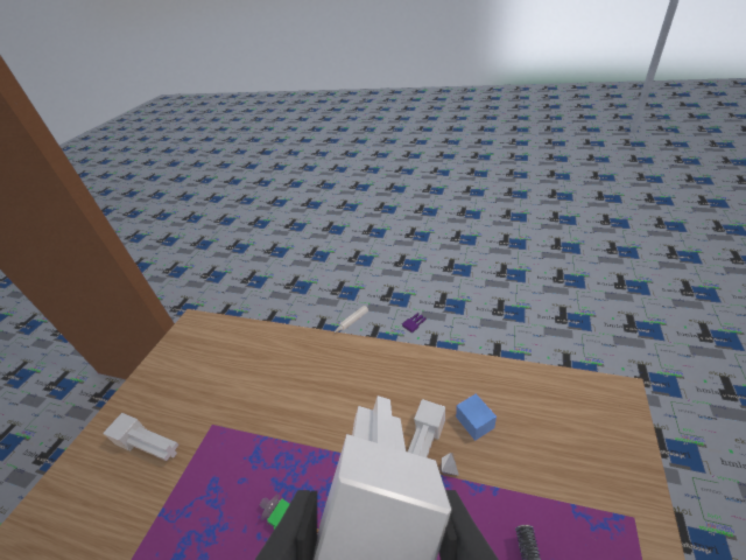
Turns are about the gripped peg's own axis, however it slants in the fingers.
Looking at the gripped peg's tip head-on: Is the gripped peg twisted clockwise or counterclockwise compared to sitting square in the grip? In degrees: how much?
counterclockwise, 17°
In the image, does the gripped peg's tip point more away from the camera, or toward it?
away
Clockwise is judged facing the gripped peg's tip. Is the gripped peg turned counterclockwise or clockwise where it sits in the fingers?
counterclockwise
